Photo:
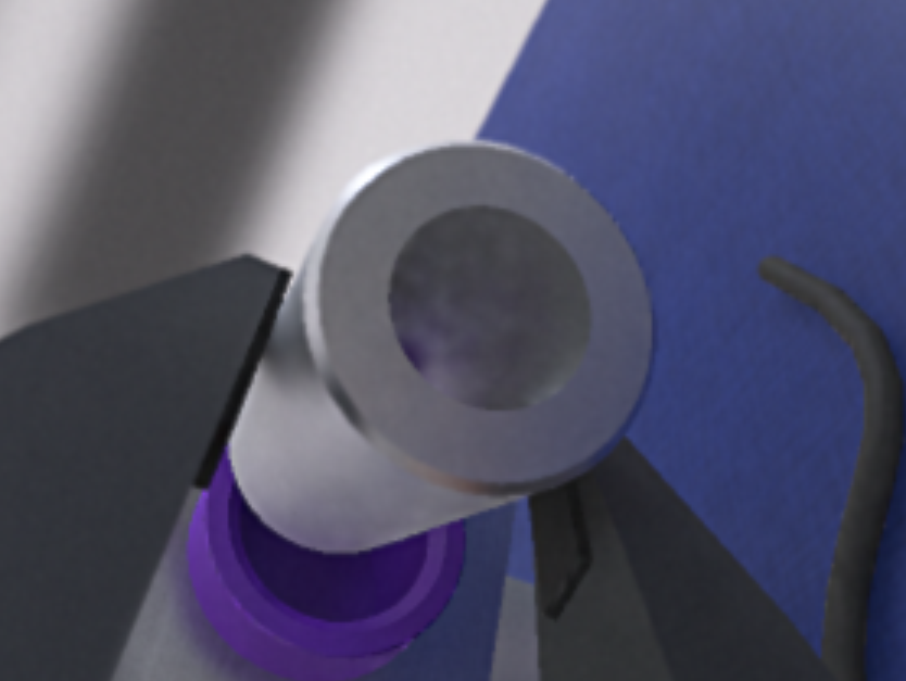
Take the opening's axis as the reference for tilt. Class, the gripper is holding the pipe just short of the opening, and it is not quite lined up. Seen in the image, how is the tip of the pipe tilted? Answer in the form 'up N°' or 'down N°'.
up 17°

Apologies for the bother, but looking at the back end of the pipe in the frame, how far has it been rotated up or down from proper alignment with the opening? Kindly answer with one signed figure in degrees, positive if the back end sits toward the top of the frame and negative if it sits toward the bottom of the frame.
-17°

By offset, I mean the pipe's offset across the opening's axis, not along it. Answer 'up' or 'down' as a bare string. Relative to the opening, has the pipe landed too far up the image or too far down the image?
up

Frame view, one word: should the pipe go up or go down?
down

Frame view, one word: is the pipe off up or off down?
up

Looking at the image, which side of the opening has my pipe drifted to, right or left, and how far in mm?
Left, 6 mm

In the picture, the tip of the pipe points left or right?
right

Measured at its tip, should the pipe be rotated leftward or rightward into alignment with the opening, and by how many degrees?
Leftward, 3°
